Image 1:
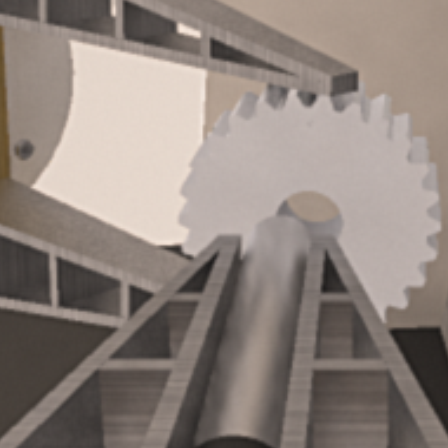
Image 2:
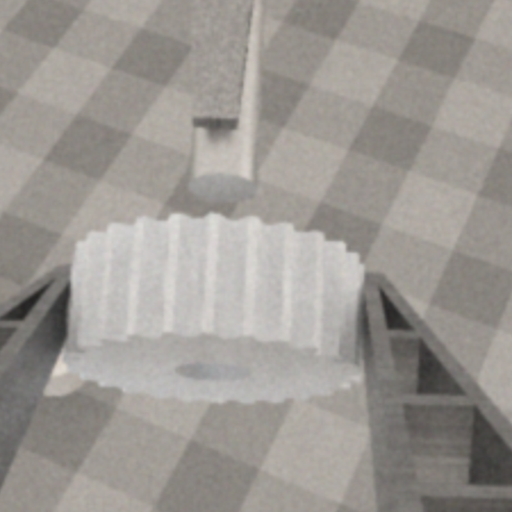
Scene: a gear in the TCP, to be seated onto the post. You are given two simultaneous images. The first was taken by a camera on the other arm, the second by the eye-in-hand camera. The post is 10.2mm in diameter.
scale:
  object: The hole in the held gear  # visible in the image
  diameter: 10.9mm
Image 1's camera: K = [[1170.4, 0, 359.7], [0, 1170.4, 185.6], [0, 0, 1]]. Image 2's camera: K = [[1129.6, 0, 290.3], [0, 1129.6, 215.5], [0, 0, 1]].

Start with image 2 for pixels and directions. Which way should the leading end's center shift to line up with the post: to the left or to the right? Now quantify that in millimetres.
0.1 mm left

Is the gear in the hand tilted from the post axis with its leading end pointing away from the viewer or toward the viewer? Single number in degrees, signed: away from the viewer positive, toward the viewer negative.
-3

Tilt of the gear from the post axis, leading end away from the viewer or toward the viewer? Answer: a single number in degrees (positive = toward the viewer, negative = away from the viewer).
3

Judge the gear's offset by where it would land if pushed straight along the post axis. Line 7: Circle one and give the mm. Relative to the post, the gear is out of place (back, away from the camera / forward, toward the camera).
Back, away from the camera, 3.9 mm

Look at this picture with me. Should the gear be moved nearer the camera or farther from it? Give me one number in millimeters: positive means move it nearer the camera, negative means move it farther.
+3.9 mm
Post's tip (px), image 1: (280, 247)
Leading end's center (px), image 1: (308, 223)
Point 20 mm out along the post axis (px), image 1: (288, 205)
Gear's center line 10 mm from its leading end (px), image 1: (313, 203)
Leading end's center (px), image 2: (219, 265)
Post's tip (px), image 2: (223, 188)
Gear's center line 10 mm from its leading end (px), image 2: (215, 331)
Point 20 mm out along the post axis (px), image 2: (215, 316)
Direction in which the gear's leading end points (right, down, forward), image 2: [0.03, -0.93, 0.36]
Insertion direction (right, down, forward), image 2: [0.03, -0.91, 0.40]
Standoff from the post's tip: 10.8 mm
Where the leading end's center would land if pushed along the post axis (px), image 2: (223, 199)
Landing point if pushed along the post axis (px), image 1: (305, 246)
